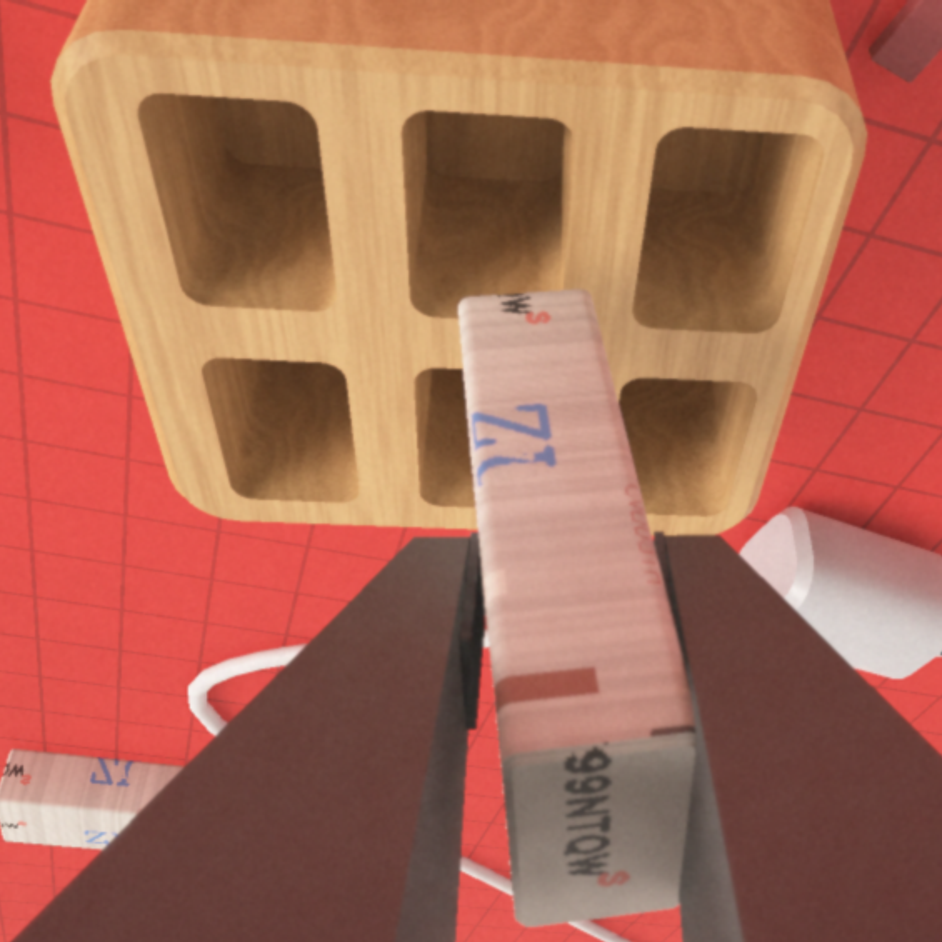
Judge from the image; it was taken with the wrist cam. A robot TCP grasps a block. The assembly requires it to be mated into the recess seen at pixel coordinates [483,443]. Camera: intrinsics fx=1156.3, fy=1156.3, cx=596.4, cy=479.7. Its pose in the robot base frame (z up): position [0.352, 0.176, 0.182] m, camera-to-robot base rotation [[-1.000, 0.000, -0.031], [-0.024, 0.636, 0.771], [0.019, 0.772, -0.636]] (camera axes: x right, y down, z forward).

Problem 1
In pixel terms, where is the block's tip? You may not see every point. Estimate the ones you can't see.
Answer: (528, 381)
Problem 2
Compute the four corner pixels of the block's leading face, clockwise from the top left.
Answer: (463, 299), (585, 290), (585, 453), (477, 463)
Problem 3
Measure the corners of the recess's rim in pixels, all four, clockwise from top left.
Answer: (413, 366), (556, 373), (544, 510), (420, 505)
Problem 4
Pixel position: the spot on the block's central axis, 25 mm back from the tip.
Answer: (549, 509)
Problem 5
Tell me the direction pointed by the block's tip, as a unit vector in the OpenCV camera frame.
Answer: [-0.14, -0.67, 0.73]
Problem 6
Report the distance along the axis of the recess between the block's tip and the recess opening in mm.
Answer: 11.7 mm
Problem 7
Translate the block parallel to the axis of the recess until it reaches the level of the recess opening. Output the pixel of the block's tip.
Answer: (529, 321)
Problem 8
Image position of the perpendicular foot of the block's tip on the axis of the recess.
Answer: (480, 502)
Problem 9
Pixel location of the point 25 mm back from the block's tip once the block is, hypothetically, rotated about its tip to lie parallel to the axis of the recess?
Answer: (524, 531)
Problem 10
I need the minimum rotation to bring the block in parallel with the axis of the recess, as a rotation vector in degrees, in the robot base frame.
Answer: [-8, 7, 0]
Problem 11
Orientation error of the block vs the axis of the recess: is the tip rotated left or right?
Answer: left
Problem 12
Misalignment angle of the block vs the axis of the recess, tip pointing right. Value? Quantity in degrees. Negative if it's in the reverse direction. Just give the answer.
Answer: -6
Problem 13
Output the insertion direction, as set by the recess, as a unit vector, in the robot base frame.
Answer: [0.00, 0.00, -1.00]
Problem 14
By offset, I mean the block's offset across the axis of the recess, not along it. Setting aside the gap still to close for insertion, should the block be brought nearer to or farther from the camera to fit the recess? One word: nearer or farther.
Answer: farther
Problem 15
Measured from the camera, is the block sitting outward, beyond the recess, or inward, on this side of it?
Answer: Inward
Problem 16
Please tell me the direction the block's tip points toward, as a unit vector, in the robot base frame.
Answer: [0.12, 0.15, -0.98]
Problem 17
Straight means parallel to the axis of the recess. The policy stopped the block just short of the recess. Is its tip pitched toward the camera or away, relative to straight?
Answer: Its tip is pitched away from the camera.
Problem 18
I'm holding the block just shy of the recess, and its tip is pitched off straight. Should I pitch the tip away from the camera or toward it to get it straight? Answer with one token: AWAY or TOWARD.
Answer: TOWARD
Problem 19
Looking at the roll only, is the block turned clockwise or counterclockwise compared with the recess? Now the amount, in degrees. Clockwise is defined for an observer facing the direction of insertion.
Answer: 4° counterclockwise
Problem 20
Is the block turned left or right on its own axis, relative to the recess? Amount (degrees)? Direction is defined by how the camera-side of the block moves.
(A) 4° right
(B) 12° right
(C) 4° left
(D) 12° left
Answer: C
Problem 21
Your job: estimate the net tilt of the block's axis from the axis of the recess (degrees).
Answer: 11
